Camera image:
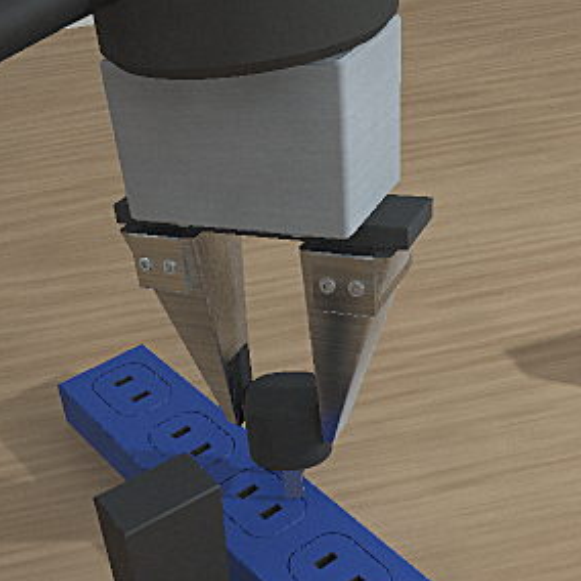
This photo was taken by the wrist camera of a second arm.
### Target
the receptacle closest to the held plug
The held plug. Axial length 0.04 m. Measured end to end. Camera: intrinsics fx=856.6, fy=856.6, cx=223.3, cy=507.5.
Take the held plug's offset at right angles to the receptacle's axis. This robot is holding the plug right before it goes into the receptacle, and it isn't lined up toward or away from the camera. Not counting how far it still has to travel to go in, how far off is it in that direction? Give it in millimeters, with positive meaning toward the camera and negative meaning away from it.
-6.7 mm
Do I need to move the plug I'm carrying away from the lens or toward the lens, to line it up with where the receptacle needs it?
I need to move it toward the lens.
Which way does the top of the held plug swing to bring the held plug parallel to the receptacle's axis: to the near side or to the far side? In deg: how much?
4° to the near side
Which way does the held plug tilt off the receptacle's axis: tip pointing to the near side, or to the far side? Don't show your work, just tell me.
near side
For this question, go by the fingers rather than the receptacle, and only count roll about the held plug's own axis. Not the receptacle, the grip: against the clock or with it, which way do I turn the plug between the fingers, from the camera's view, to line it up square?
with
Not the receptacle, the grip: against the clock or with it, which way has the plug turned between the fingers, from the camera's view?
against
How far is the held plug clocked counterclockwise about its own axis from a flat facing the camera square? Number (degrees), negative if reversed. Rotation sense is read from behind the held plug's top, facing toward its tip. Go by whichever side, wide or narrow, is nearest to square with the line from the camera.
-4
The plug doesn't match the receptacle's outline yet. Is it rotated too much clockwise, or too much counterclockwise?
It's rotated too much clockwise.
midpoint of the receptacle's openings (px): (259,501)
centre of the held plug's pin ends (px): (295,484)
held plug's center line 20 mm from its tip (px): (290,440)
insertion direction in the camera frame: [0.06, 0.68, 0.73]
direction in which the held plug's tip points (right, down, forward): [0.14, 0.73, 0.67]
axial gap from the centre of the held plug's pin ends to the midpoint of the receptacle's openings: 0.8 mm
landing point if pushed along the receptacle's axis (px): (295,486)
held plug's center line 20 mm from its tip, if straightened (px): (294,443)
